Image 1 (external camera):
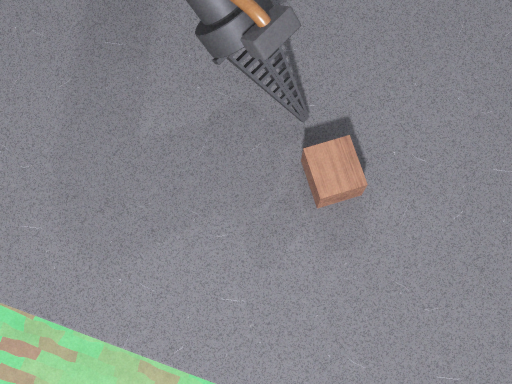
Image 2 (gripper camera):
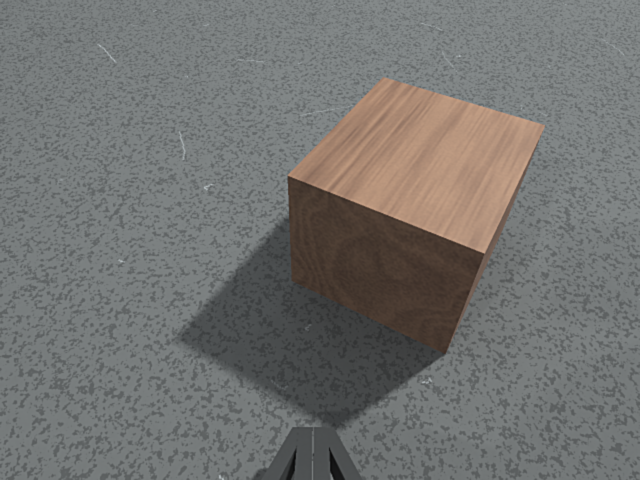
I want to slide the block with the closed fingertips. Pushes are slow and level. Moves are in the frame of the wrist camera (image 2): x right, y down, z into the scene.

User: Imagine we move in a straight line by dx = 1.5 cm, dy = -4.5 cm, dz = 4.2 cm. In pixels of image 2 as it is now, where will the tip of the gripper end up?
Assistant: (361, 246)

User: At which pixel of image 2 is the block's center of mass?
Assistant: (412, 206)

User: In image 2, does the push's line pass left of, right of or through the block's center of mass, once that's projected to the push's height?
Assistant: Left of it

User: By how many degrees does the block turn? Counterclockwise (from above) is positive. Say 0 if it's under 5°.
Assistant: -13

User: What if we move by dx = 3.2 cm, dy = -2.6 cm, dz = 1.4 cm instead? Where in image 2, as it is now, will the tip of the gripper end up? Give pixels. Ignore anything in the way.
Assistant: (433, 316)

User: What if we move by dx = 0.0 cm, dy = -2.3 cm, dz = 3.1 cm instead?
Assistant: (314, 317)
